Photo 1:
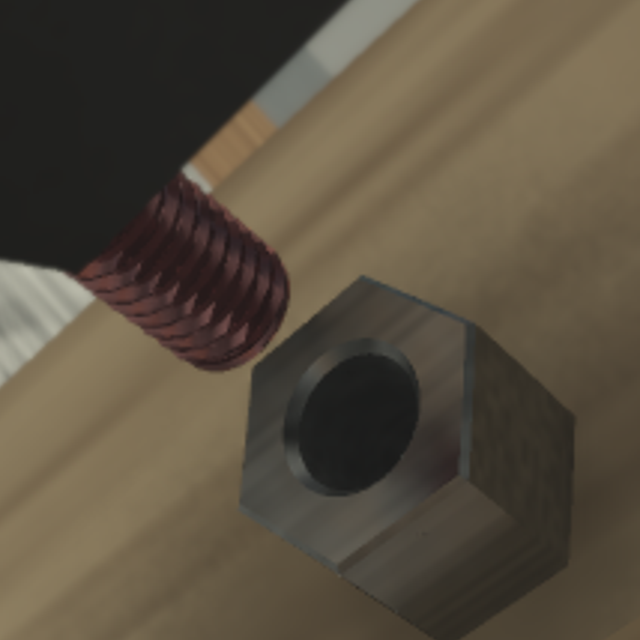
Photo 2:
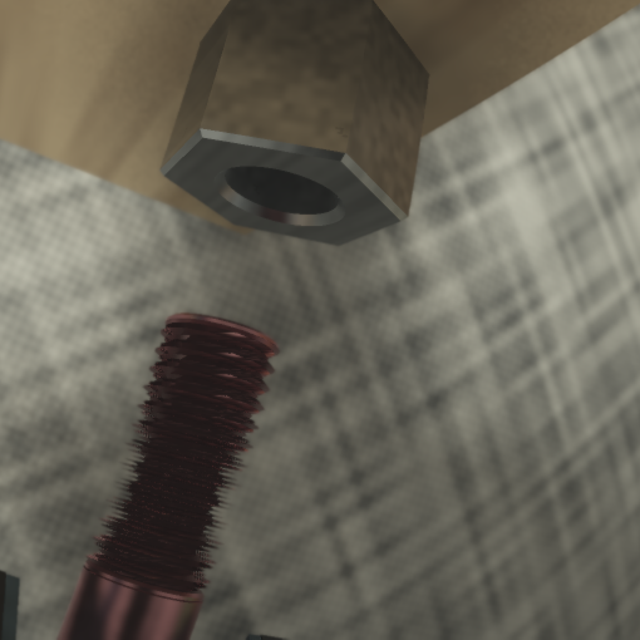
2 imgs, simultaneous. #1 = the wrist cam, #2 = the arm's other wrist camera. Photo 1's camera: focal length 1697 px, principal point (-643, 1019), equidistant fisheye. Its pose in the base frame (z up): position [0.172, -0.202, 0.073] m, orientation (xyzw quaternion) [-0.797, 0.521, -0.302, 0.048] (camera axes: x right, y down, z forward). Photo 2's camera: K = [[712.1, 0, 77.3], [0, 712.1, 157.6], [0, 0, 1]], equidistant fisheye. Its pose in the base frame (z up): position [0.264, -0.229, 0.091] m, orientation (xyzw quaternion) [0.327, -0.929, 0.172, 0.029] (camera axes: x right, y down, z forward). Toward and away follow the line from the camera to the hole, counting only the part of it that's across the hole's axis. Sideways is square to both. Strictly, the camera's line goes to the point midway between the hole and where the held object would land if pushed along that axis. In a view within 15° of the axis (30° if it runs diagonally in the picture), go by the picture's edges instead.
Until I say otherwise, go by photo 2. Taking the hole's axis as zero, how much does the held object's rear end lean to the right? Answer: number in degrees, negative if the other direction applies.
1.2
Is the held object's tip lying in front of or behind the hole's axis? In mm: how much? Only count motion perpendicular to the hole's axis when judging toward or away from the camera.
in front, 1.0 mm
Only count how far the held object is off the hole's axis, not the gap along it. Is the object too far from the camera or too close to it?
Too close to the camera, by 1.0 mm.
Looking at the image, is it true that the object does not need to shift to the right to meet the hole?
No
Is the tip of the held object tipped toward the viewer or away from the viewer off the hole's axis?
away
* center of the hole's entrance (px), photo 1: (349, 416)
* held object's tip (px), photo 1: (233, 309)
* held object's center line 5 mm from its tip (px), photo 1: (175, 262)
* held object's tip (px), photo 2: (222, 332)
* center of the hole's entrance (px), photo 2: (279, 198)
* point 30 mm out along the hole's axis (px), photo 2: (144, 619)
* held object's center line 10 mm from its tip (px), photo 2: (178, 480)
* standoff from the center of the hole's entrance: 10.4 mm
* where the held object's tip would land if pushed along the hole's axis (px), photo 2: (263, 188)
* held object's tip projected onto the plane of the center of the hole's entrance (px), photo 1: (347, 391)
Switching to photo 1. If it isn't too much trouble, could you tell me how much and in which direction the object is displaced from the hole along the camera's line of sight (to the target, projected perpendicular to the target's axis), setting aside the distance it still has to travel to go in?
1.2 mm away from the camera
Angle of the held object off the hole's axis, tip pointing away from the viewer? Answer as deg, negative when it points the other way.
1.3
